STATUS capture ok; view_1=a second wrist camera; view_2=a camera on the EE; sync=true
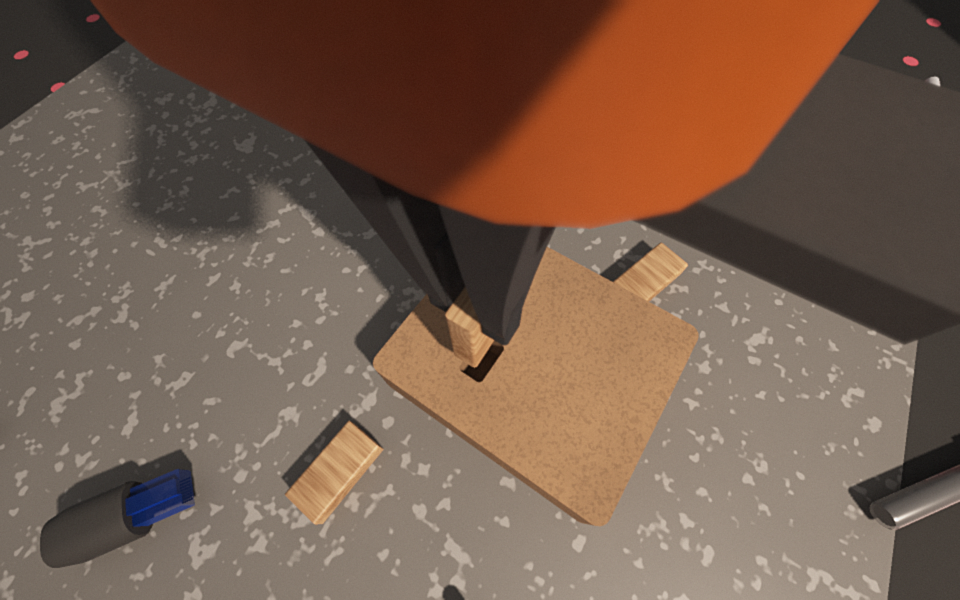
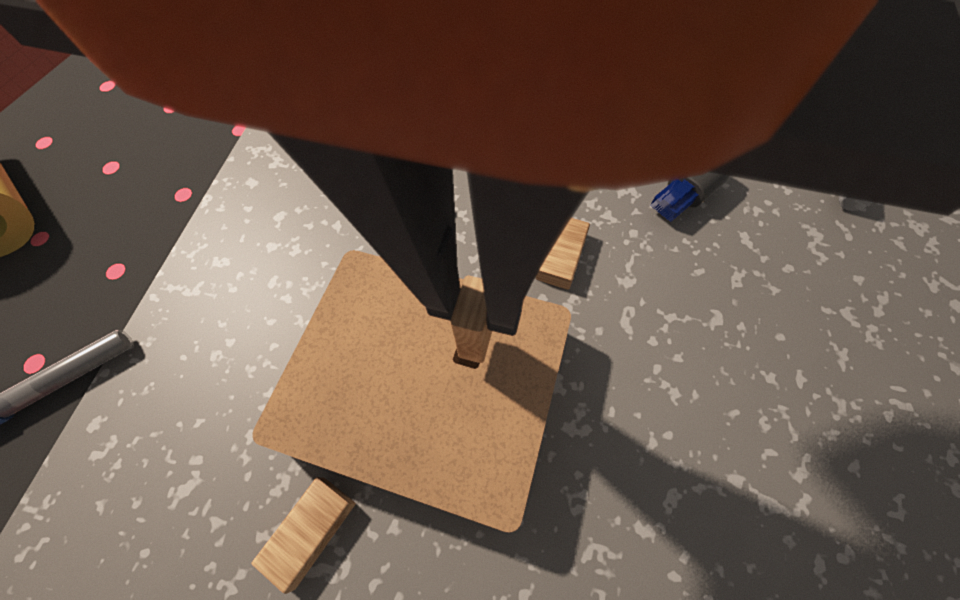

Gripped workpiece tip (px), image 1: (476, 343)
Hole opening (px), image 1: (481, 357)
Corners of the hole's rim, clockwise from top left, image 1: (483, 333), (505, 347), (480, 384), (457, 368)
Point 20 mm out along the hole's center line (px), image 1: (480, 336)
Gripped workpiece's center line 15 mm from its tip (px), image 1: (475, 323)
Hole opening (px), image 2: (471, 345)
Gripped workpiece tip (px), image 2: (476, 339)
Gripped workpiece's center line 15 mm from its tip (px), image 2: (475, 322)
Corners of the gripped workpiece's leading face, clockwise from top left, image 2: (469, 315), (495, 321), (483, 363), (457, 357)
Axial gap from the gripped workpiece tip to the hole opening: 9.6 mm
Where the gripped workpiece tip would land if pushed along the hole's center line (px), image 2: (477, 348)
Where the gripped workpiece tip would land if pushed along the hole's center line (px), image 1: (477, 352)

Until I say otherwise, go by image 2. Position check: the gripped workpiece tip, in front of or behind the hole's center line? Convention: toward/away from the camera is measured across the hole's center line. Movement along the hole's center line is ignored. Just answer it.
In front

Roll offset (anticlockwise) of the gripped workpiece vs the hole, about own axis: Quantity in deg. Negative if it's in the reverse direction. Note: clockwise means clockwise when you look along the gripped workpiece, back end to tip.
2

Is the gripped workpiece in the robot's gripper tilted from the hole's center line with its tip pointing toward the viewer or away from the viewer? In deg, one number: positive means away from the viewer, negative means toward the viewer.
1
